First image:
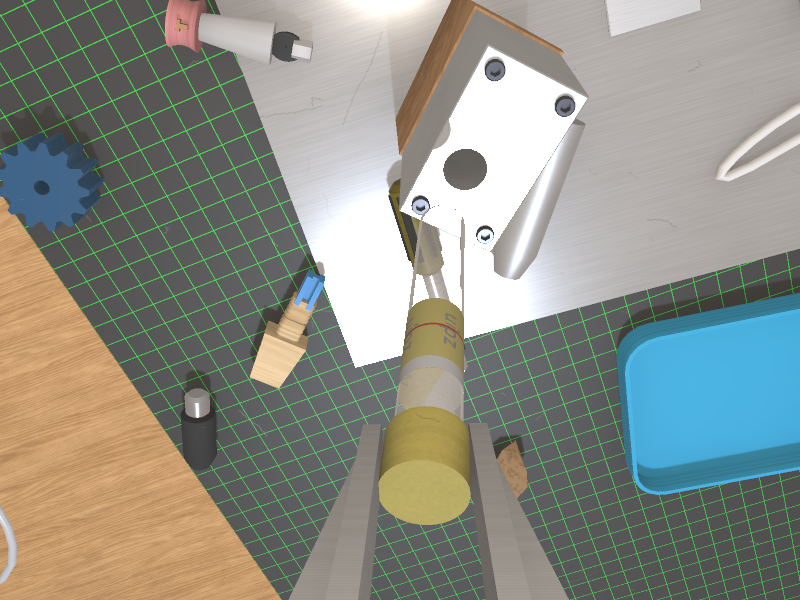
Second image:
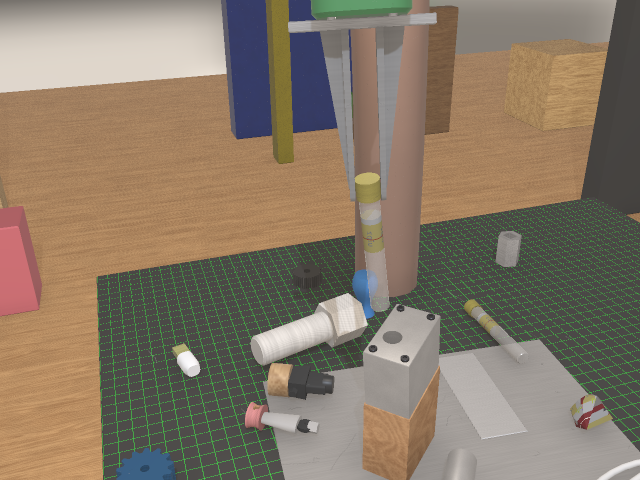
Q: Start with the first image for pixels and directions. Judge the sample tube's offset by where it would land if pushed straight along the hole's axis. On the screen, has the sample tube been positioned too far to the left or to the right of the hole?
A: It has been positioned too far to the left.
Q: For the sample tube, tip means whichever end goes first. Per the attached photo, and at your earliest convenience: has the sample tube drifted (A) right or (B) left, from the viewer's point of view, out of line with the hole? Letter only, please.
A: B
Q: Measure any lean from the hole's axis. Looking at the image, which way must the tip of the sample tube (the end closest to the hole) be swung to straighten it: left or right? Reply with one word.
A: left
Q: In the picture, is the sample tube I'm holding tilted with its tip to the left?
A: No
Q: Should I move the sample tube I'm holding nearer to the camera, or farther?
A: I should move it nearer.
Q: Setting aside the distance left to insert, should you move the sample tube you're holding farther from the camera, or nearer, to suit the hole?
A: Nearer
